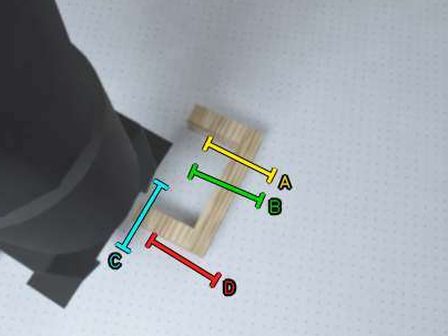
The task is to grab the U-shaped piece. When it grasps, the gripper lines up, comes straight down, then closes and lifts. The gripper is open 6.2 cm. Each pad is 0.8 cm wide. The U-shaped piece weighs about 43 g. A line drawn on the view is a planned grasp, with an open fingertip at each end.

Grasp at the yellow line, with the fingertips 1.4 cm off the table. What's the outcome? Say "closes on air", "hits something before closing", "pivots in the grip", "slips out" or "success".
success
